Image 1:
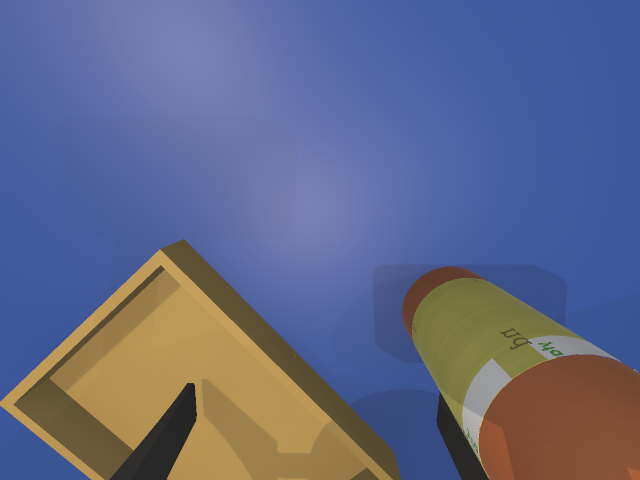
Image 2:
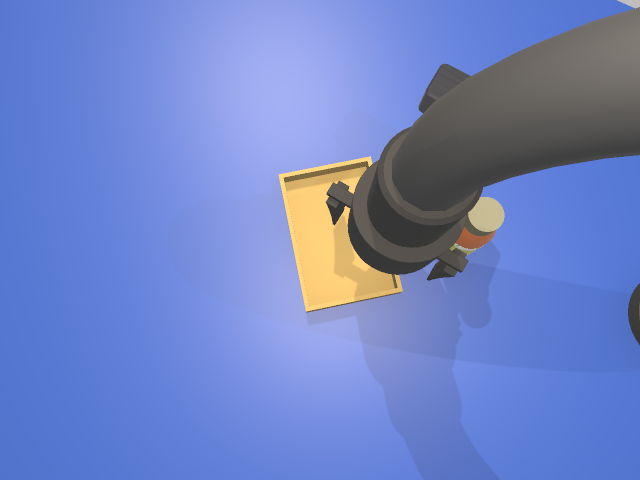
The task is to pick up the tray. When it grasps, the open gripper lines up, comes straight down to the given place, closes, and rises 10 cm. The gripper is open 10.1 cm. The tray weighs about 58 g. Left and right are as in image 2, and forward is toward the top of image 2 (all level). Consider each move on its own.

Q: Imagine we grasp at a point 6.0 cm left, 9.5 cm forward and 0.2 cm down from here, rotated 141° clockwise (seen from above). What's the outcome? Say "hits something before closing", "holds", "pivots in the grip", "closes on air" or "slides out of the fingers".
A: closes on air

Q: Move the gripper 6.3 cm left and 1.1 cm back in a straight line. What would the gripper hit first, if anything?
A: The tray

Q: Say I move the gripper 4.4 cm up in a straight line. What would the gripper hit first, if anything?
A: Nothing

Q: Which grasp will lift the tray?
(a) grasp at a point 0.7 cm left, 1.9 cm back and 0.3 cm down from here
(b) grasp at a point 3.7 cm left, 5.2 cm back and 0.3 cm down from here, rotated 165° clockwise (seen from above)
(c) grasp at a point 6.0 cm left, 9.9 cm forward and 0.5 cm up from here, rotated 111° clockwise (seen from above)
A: (a)

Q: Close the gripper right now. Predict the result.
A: It's held firmly, and lifts cleanly.

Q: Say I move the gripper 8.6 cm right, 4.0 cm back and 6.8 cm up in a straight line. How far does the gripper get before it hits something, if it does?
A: About 1.9 cm

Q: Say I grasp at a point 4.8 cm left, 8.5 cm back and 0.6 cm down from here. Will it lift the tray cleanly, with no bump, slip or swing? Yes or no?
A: No

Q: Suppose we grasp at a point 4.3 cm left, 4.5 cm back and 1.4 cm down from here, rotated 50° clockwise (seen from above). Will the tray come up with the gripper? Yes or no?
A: No

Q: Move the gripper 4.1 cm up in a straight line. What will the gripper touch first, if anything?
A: Nothing
